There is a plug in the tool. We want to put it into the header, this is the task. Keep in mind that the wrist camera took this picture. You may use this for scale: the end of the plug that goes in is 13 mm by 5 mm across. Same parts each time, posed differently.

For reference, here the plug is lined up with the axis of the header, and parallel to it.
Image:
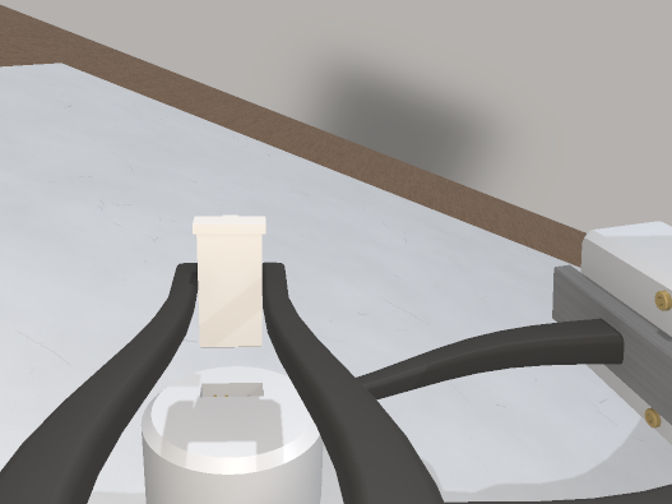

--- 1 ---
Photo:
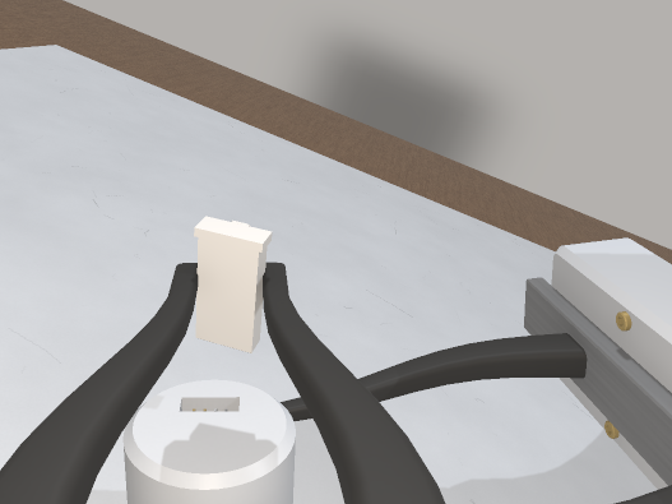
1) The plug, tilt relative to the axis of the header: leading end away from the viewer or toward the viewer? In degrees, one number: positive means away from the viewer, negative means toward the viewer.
+8
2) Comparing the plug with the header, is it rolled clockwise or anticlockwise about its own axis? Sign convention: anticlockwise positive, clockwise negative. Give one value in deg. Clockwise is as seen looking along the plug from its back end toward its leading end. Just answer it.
-21
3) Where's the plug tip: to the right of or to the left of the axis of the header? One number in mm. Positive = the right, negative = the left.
+4
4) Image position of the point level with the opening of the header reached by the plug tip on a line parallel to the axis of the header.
(228, 413)
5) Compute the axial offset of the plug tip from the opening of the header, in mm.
19 mm

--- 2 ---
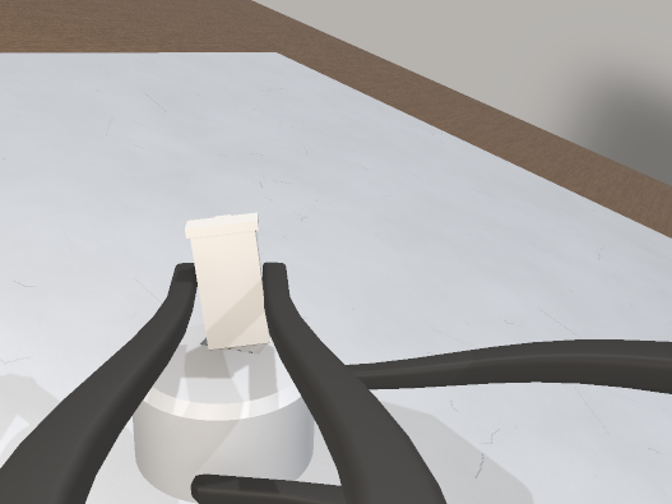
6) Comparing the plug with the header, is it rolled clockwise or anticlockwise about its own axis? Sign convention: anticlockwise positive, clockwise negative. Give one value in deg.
+19
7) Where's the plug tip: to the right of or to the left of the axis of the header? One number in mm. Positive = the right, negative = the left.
+1
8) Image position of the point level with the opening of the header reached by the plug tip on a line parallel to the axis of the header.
(239, 345)
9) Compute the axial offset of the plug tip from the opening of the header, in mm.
1 mm

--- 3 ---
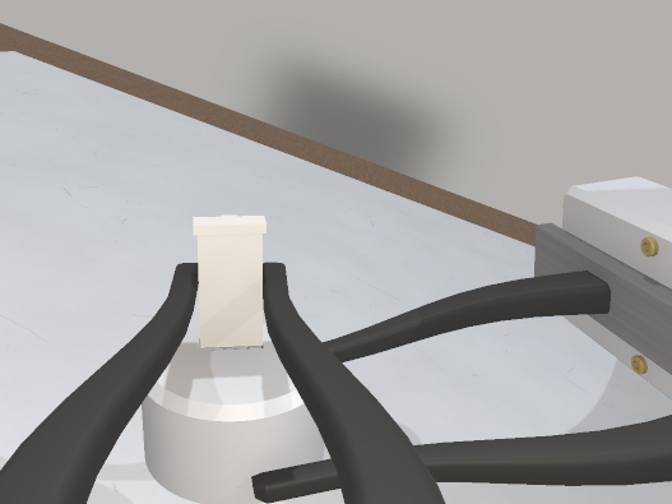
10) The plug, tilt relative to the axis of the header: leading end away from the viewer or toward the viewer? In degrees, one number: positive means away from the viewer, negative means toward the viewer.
0
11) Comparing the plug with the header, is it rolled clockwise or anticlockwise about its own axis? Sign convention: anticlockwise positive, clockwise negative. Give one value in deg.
0
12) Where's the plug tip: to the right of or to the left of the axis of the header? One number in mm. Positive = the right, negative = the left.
0
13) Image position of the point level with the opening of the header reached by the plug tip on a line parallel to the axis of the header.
(231, 343)
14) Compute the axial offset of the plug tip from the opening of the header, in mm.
0 mm

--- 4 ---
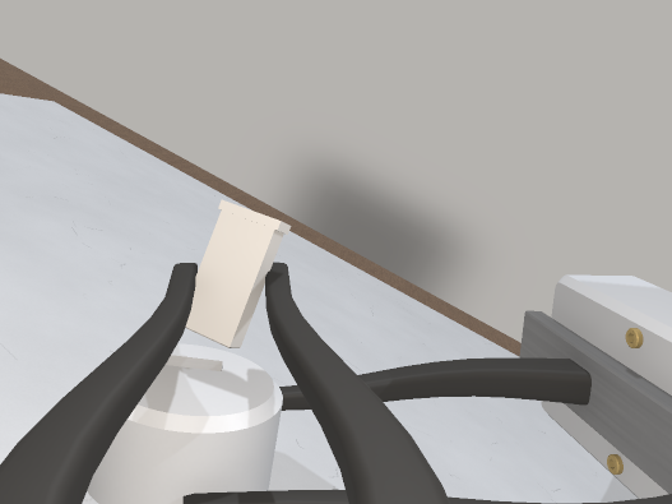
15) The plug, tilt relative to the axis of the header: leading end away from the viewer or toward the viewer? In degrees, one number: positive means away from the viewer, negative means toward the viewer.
-11
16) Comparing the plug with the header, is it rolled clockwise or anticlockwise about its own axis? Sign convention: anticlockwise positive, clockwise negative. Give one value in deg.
-30
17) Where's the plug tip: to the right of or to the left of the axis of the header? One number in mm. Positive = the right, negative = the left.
+3
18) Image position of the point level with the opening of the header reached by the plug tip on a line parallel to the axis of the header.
(204, 365)
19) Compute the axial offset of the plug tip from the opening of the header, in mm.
6 mm

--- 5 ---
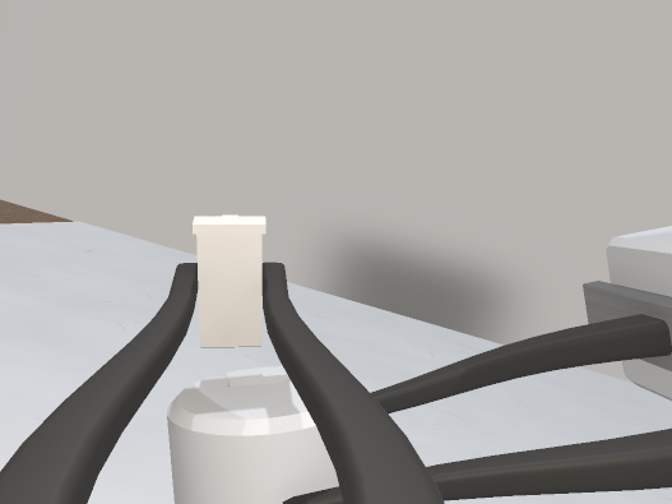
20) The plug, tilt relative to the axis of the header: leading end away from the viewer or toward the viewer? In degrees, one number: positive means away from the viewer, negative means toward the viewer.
+15
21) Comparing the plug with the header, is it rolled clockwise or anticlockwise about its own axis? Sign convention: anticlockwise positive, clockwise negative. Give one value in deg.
0
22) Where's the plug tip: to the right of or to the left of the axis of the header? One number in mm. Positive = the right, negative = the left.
-6
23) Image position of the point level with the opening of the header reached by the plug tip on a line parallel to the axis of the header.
(233, 376)
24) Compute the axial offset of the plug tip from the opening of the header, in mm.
7 mm

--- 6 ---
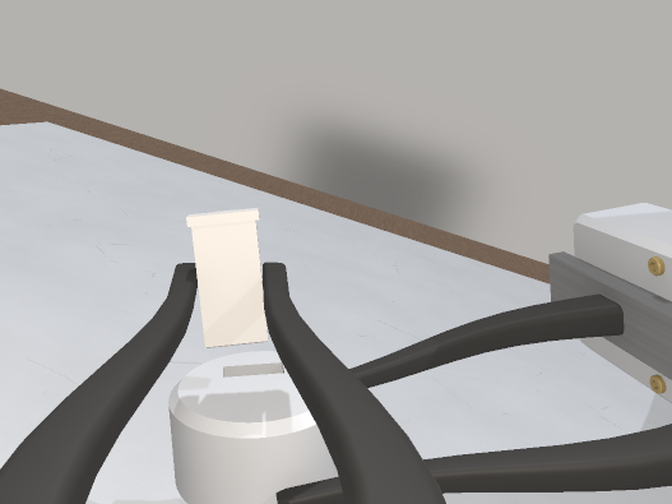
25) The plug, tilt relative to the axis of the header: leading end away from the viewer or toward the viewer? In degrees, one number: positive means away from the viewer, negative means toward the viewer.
-7
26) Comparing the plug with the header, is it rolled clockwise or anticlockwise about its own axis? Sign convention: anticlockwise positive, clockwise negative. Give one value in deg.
-2
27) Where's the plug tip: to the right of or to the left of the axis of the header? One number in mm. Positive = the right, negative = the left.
-3
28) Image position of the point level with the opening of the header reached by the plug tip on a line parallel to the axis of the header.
(240, 388)
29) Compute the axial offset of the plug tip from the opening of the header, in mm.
11 mm

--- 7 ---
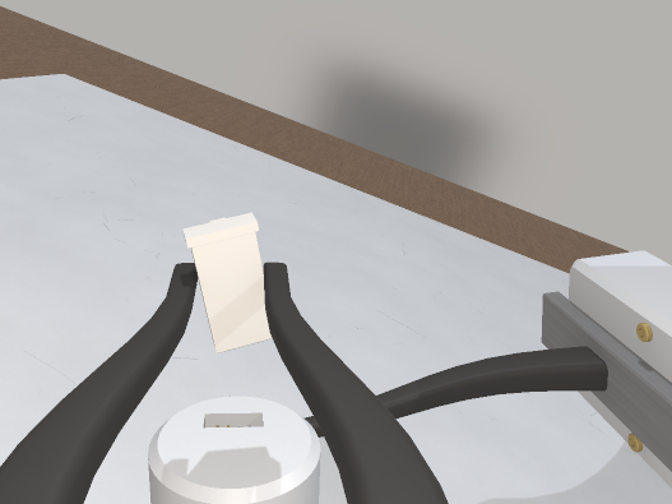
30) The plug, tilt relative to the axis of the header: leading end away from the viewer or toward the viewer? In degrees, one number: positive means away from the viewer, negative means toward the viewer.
+5
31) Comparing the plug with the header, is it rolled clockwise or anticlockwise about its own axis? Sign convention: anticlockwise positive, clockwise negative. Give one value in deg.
+11
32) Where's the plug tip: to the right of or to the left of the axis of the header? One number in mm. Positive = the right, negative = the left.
+3
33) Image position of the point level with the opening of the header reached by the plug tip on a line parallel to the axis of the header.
(245, 429)
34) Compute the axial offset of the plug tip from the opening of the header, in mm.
23 mm
